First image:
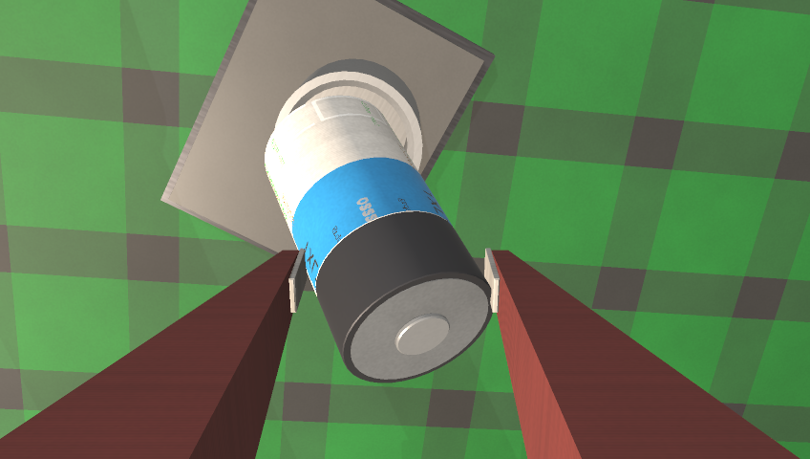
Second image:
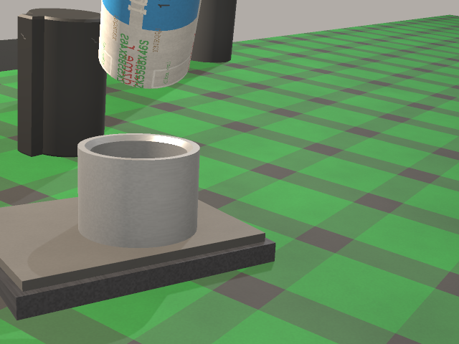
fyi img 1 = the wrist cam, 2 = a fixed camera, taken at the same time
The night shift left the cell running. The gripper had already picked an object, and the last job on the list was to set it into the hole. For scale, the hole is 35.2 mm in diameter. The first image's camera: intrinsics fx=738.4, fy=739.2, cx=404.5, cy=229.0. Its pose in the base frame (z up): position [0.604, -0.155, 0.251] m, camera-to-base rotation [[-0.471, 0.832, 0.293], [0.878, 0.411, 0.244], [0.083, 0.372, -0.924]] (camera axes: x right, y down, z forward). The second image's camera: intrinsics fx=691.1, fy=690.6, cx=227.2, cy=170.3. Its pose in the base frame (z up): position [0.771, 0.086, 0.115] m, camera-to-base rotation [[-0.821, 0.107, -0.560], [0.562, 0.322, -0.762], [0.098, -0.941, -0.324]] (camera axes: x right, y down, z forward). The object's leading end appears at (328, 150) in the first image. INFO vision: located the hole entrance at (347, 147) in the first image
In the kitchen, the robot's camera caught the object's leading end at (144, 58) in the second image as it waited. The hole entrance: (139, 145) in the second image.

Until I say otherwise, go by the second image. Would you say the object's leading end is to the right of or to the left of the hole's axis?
right

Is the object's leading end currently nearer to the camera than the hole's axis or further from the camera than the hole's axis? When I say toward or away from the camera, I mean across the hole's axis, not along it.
further

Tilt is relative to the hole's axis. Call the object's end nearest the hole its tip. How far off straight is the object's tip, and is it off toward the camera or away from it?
33°, away from the camera

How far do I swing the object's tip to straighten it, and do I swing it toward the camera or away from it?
33°, toward the camera

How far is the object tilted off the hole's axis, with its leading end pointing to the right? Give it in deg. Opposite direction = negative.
-5

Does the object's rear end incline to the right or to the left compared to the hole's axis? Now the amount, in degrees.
5° right
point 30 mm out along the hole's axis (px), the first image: (339, 173)
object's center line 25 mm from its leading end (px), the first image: (361, 214)
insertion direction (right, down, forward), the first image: [0.00, -0.33, 0.94]
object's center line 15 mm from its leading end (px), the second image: (148, 25)
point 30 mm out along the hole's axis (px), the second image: (140, 62)
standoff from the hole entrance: 3.08 cm
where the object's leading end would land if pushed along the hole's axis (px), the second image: (143, 141)
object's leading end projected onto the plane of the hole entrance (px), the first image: (338, 125)

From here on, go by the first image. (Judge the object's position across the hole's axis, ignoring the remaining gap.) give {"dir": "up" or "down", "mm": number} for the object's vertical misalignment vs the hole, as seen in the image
{"dir": "up", "mm": 6.3}

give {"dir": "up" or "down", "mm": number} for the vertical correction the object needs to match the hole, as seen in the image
{"dir": "down", "mm": 6.3}
